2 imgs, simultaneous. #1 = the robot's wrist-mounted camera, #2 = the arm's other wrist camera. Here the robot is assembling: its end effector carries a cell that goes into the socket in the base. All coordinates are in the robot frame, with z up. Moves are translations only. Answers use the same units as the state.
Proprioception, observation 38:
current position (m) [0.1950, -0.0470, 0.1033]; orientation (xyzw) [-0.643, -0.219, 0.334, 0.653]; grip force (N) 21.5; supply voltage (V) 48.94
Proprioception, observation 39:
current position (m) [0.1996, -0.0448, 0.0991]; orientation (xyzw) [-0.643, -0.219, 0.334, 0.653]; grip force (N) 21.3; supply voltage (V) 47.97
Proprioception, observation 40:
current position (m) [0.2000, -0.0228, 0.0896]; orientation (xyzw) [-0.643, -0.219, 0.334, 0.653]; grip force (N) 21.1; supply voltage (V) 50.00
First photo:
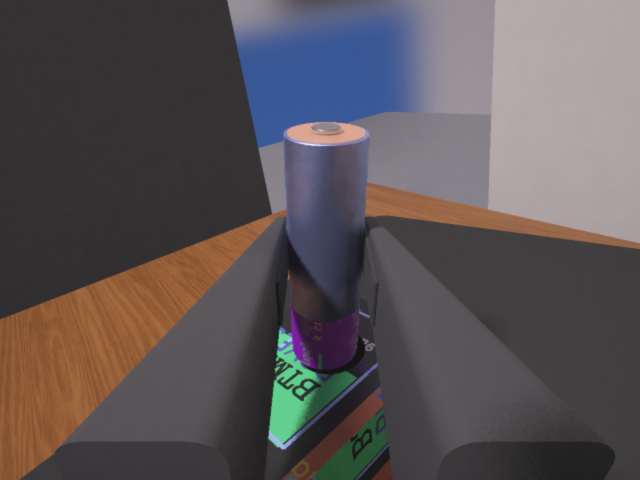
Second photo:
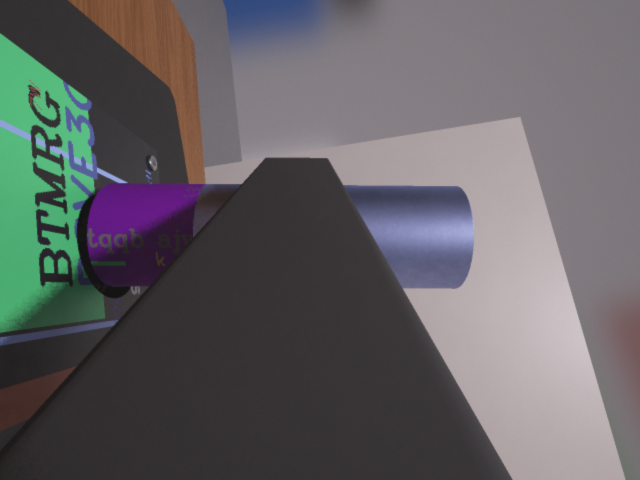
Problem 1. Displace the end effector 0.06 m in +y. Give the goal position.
[0.2000, 0.0372, 0.0896]

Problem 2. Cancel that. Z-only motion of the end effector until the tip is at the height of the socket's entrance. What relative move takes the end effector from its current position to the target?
[0.0000, 0.0000, -0.0017]
